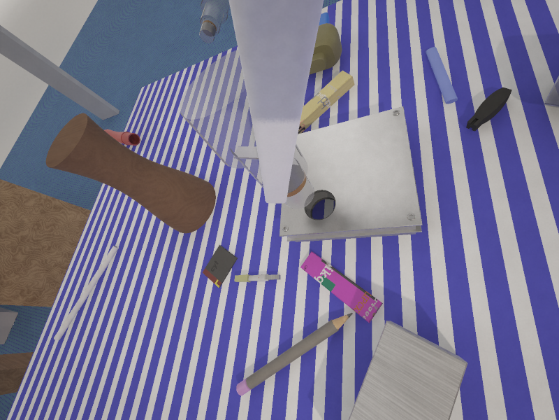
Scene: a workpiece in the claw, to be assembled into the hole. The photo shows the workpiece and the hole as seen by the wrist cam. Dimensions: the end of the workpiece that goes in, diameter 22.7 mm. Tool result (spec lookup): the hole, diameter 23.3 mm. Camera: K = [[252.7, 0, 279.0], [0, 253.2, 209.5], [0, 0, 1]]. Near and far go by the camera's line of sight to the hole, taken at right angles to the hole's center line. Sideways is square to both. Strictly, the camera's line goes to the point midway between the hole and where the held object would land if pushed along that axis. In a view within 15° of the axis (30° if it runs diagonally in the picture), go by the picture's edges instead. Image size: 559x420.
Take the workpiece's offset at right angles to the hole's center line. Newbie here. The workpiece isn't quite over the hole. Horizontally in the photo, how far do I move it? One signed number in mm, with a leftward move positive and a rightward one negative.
-7 mm
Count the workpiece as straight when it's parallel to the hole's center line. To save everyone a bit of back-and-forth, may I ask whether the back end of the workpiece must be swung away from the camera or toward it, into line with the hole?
Toward
